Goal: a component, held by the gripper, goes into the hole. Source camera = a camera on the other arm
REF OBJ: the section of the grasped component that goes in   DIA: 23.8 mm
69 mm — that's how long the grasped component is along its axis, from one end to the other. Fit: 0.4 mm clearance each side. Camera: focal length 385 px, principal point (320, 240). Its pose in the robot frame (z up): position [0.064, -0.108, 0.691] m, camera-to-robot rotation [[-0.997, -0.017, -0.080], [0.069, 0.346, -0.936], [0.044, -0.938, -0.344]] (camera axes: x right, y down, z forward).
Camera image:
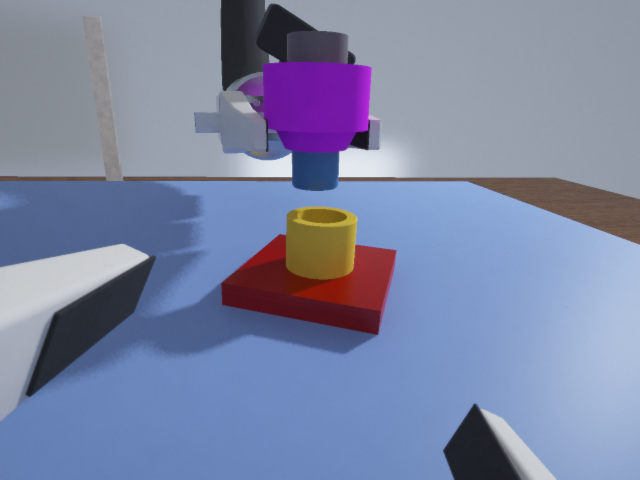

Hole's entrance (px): (322, 215)
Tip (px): (315, 185)
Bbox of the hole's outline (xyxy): [296, 208, 347, 223]
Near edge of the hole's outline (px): (321, 223)
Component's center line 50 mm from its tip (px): (317, 80)
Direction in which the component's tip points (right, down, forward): [-0.02, 0.94, 0.35]
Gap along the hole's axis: 11.5 mm
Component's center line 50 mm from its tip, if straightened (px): (319, 80)
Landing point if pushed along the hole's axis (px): (314, 207)
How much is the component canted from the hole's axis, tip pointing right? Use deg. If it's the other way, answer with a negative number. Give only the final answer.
1
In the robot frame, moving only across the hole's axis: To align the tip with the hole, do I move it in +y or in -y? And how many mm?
+y, 14.3 mm
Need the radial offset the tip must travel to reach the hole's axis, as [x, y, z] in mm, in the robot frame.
[-3.0, 14.3, 0.0]
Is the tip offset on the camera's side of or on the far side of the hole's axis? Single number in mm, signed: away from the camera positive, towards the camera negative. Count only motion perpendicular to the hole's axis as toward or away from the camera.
14.0
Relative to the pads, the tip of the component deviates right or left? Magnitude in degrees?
0°
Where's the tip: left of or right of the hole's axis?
Left
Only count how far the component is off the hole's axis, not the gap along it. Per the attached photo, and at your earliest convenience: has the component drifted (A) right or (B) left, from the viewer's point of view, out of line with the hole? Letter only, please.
B
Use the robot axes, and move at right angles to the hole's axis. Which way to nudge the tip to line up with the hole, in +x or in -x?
-x
